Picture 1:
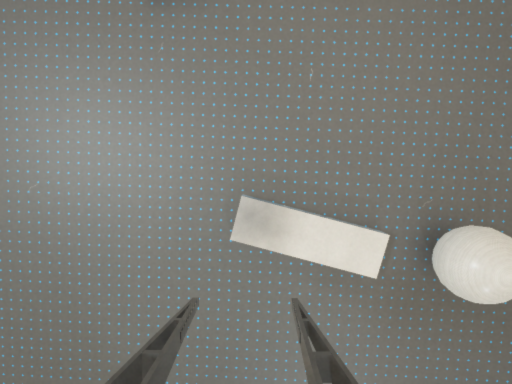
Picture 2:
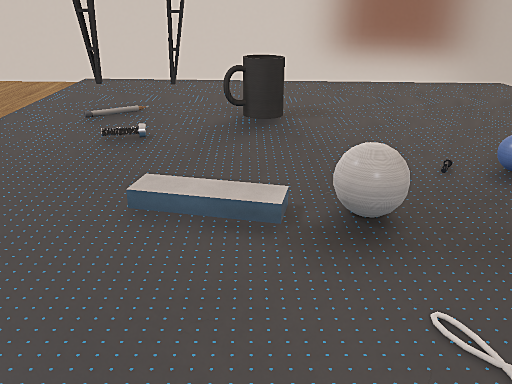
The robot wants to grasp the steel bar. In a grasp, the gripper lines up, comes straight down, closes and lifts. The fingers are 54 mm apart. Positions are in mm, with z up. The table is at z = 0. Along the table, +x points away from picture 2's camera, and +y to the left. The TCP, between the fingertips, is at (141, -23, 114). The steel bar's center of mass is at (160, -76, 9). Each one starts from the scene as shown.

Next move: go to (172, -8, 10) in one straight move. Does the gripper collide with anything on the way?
Yes.

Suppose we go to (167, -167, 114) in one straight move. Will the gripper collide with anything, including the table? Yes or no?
No

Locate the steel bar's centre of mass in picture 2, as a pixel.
(208, 196)
